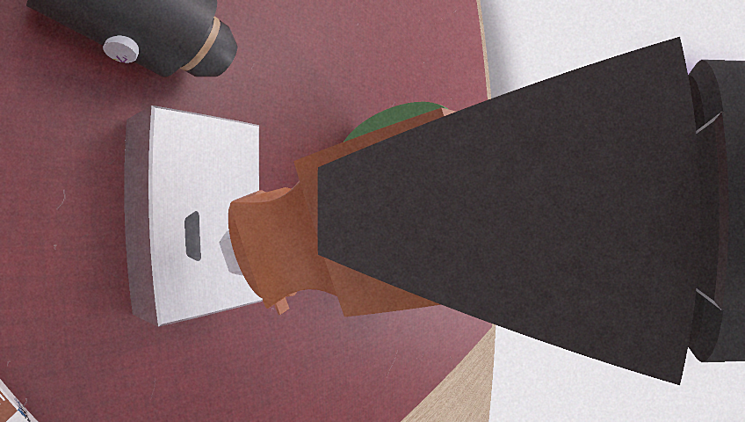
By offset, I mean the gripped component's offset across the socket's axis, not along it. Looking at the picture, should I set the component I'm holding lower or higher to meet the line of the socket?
higher
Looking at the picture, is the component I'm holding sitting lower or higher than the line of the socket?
lower
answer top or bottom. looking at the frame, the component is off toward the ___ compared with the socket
bottom
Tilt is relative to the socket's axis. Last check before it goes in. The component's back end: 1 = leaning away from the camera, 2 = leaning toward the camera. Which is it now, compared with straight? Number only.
1
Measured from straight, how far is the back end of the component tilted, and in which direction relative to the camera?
3°, away from the camera
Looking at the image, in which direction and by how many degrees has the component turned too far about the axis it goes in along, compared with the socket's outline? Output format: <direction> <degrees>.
counterclockwise 12
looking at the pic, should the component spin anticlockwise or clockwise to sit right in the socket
clockwise
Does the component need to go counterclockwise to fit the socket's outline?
No
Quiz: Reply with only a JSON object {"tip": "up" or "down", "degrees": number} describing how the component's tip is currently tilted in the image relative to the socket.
{"tip": "down", "degrees": 12}
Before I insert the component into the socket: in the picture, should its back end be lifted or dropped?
Dropped
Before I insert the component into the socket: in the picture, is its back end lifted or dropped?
Lifted
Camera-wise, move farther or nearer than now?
Nearer
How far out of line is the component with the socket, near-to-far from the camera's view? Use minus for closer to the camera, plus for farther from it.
+5.1 mm
